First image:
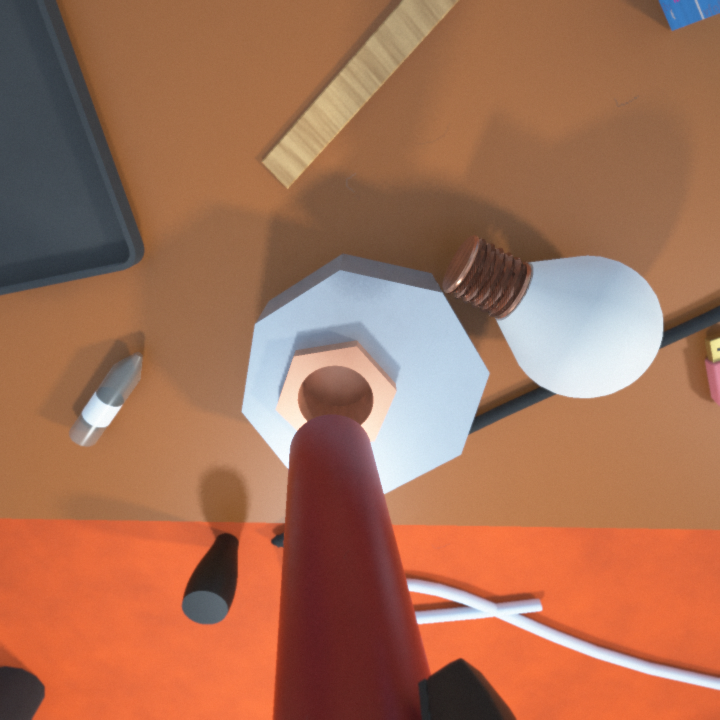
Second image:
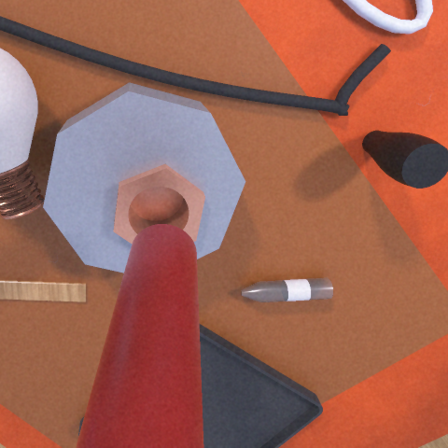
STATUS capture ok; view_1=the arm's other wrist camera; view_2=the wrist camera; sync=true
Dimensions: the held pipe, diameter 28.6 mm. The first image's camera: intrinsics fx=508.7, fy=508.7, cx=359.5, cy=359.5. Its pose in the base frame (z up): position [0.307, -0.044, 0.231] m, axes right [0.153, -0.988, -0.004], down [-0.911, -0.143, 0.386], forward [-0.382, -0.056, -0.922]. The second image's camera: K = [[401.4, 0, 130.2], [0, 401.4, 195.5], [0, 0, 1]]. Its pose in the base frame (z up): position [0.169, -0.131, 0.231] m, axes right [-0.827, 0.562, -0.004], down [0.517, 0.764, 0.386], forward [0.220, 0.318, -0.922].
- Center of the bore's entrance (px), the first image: (335, 400)
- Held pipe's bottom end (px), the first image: (330, 452)
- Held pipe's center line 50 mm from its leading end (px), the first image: (339, 546)
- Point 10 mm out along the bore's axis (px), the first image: (334, 411)
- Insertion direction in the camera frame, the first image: [0.00, -0.39, 0.92]
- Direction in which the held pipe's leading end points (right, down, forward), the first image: [-0.10, -0.31, 0.95]
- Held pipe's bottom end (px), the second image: (163, 253)
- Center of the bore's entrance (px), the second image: (158, 214)
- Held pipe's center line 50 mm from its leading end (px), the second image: (154, 331)
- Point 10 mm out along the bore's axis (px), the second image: (159, 223)
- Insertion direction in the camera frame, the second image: [0.00, -0.39, 0.92]
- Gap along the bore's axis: 39 mm
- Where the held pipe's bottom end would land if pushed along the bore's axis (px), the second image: (158, 214)
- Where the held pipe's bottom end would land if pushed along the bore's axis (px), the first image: (336, 400)

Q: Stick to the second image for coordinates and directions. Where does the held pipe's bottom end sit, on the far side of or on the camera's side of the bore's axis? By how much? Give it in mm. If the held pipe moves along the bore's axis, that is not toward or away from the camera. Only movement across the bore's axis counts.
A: 0 mm

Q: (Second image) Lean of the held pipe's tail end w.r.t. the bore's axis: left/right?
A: Left

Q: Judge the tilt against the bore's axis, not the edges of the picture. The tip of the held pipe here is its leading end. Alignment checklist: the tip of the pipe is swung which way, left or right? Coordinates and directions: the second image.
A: right

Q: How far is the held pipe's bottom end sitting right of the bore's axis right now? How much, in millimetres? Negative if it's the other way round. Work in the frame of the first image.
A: 0

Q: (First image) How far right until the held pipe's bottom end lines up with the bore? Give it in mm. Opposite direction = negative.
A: 0
